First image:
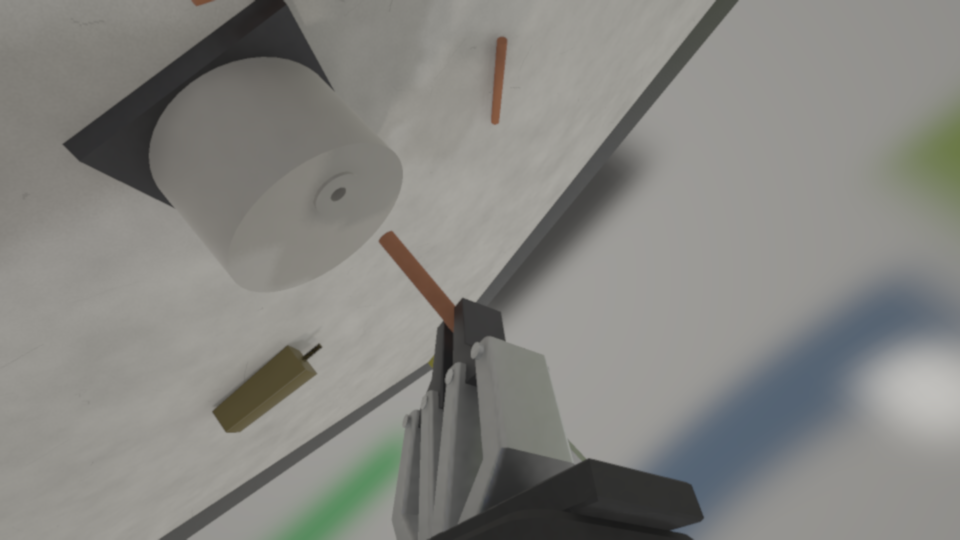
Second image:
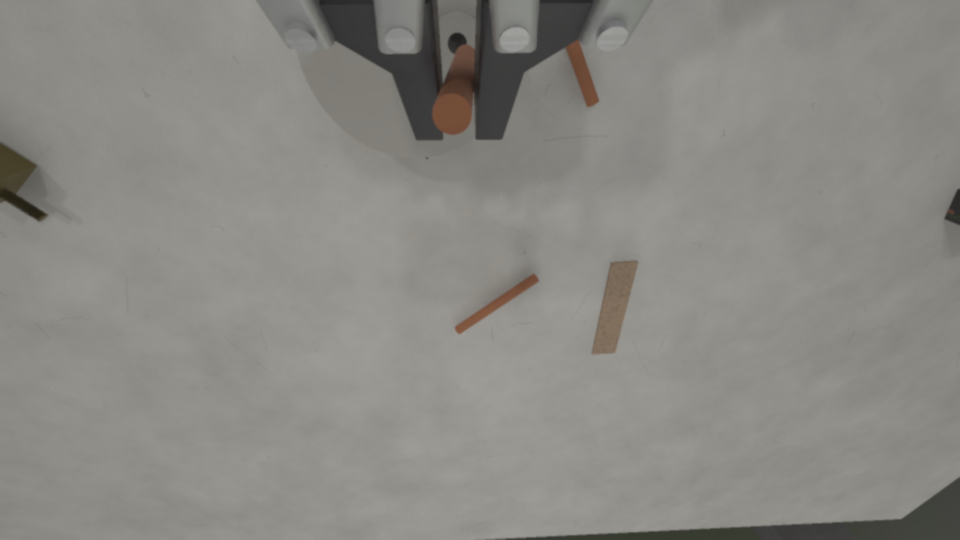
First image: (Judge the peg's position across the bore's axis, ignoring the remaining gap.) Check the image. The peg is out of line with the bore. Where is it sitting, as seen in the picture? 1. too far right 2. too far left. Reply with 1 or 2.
1

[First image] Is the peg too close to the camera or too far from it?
Too close

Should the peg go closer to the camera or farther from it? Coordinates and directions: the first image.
Farther

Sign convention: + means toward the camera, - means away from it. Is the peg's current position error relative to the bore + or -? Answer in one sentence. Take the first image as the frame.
The error is +.

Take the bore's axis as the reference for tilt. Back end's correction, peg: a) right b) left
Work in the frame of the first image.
a

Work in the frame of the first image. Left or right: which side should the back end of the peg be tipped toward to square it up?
Right

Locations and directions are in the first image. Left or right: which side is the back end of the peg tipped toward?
Left
